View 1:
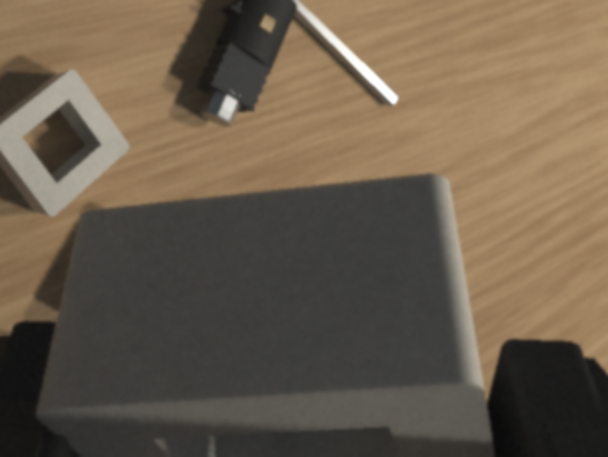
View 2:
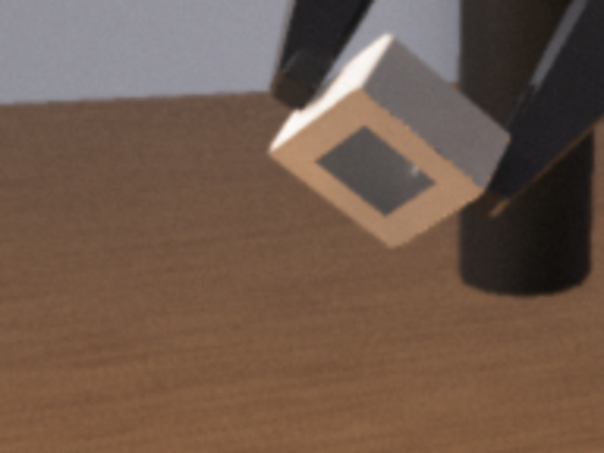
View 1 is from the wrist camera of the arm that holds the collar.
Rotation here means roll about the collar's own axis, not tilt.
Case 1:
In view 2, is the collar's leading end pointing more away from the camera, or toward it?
Toward
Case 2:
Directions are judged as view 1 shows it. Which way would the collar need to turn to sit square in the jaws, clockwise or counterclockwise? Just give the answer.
Clockwise
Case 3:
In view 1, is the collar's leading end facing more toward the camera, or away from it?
Away
